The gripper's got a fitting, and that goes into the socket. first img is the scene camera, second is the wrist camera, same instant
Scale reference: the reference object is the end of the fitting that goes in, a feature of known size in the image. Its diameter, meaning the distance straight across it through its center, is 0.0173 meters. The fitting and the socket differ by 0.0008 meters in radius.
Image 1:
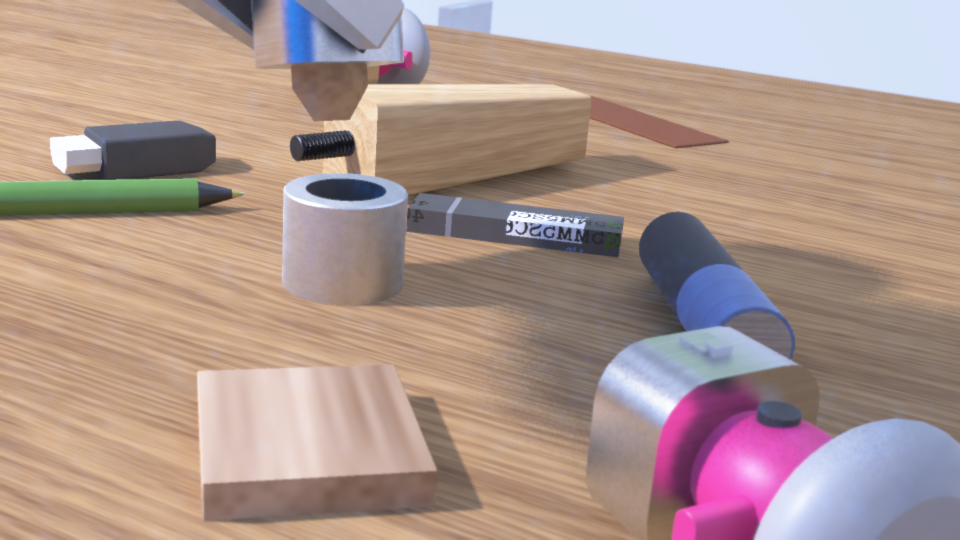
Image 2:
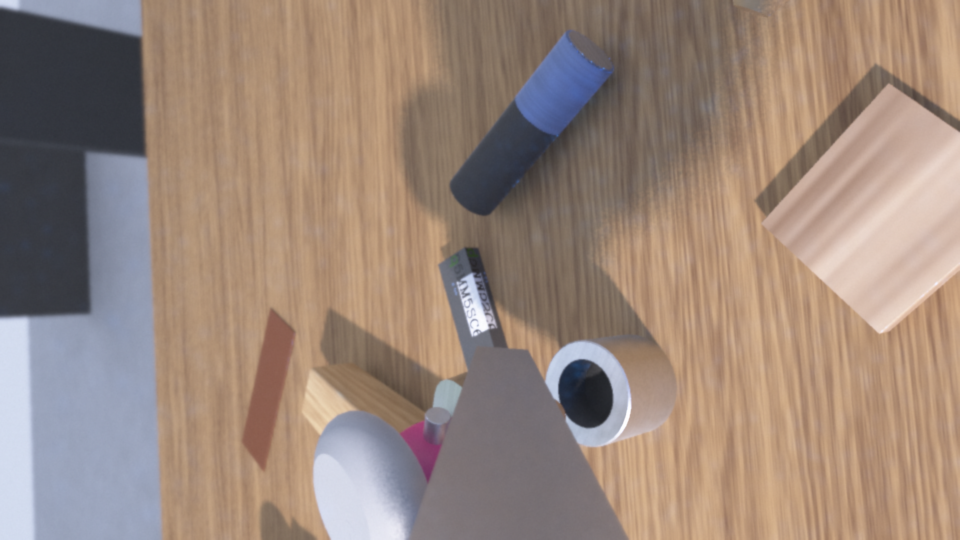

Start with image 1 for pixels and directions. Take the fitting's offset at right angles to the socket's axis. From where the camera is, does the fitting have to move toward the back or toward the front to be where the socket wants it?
back
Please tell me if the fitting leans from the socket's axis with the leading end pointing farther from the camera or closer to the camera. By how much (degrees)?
closer, 13°
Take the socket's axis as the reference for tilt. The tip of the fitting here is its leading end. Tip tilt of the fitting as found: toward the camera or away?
As found, the tip is tilted 13° toward the camera.
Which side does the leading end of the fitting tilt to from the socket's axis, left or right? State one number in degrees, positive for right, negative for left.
+5
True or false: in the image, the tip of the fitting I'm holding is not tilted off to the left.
True
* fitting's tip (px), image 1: (331, 120)
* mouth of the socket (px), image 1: (346, 189)
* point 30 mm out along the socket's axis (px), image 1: (350, 61)
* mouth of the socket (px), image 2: (584, 393)
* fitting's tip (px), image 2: (554, 413)
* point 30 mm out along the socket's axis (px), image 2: (509, 409)
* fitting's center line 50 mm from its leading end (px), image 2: (385, 491)
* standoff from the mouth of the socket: 16 mm
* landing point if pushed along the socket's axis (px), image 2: (593, 404)
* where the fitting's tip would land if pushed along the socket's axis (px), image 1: (329, 189)
